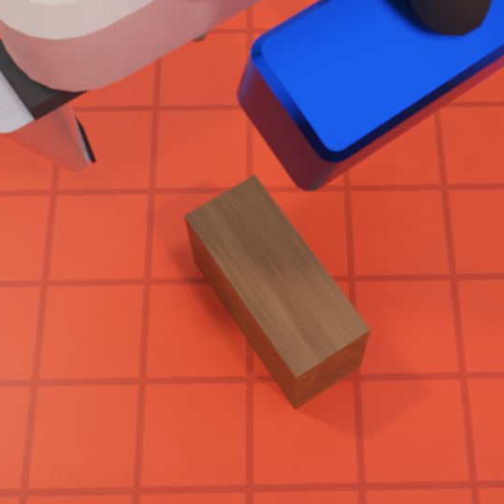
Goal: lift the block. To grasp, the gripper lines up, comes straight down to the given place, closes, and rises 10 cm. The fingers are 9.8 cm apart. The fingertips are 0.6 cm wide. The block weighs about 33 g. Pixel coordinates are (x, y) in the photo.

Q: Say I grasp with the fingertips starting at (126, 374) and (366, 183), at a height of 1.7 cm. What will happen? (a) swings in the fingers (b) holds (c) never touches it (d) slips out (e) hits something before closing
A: b
